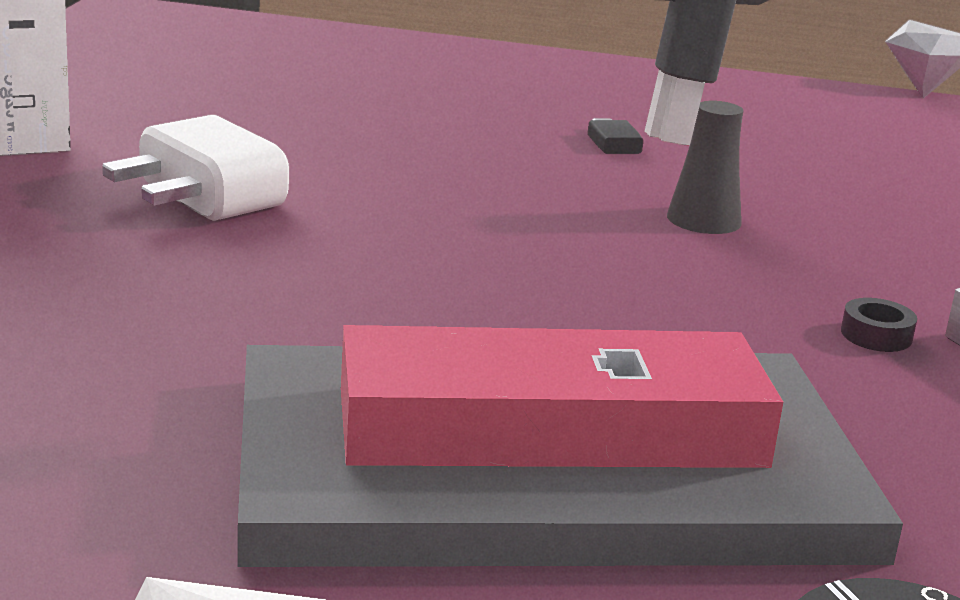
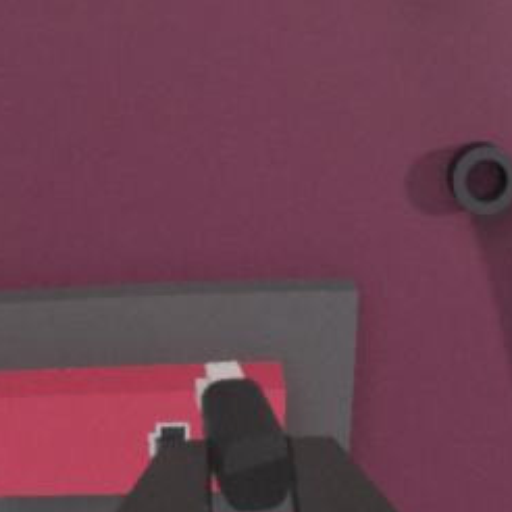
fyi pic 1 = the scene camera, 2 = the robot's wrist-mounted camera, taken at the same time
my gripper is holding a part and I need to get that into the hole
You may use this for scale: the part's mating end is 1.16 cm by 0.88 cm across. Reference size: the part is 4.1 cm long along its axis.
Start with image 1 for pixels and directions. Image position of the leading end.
[669, 138]
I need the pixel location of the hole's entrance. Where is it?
[624, 363]
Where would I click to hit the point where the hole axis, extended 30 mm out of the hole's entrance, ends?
[641, 236]
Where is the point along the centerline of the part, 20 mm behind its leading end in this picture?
[689, 53]
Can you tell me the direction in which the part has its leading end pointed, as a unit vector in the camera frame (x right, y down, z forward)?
[-0.20, 0.94, 0.29]
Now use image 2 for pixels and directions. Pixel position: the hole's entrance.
[173, 444]
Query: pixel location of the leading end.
[221, 387]
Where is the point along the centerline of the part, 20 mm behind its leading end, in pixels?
[236, 425]
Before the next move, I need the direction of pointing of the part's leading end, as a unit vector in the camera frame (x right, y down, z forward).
[-0.11, -0.42, 0.90]
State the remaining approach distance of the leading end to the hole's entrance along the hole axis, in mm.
39 mm
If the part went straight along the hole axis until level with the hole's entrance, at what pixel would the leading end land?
[219, 315]
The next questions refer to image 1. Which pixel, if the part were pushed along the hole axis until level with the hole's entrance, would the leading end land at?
[648, 290]
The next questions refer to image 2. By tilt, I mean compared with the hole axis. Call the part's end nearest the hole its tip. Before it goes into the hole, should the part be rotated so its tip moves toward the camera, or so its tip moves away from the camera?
It should be rotated so its tip moves toward the camera.
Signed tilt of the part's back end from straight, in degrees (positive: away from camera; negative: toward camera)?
-7°
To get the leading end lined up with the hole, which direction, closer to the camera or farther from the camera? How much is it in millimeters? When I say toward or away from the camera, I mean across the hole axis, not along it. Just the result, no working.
39 mm farther
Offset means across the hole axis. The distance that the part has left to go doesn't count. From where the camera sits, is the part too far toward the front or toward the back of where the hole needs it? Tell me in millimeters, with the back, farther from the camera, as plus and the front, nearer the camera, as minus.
-39 mm
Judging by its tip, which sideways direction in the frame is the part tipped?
Left
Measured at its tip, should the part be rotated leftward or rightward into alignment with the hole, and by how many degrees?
Rightward, 7°
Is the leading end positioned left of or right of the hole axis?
Right
